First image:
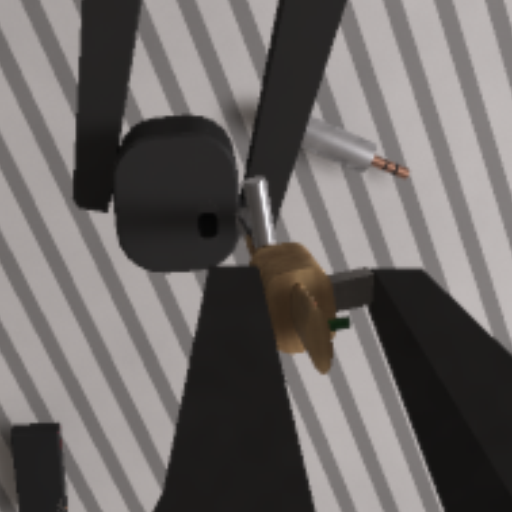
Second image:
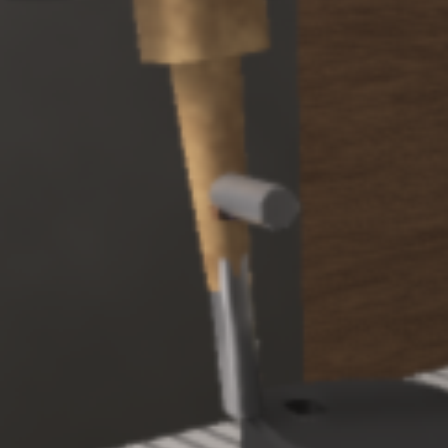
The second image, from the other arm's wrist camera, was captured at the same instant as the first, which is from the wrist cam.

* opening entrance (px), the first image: (207, 225)
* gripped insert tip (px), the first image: (243, 219)
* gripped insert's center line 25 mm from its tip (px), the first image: (272, 265)
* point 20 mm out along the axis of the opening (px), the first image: (210, 264)
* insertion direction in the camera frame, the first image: [0.02, -0.34, 0.94]
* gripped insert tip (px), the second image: (244, 411)
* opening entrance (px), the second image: (304, 406)
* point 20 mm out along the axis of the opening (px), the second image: (310, 197)
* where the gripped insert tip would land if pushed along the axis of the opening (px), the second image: (244, 414)
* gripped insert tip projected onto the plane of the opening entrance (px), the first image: (243, 218)

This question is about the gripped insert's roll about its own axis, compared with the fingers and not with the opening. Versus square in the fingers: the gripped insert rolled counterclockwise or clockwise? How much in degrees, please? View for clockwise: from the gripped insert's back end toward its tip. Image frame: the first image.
Hard to tell from this view: somewhere between 10° clockwise and 18° counterclockwise. A closer look or another angle would help.

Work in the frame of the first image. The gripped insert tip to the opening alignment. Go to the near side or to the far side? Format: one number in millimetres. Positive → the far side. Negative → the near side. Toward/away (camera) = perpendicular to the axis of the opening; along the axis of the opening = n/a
0.5

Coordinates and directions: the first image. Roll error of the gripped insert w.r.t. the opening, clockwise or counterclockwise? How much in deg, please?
Hard to tell from this view: probably between 0° and 29° counterclockwise. A closer look or another angle would help.

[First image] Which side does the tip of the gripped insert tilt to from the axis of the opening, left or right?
left

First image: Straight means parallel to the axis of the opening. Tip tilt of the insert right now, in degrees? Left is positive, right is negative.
+7°

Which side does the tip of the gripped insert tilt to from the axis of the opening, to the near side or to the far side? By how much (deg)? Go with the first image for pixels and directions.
0°

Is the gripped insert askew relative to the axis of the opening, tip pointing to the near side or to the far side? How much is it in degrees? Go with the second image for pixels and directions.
3° to the far side

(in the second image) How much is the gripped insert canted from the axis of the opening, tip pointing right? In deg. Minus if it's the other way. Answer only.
6

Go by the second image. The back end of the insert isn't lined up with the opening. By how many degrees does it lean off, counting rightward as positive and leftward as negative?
-6°
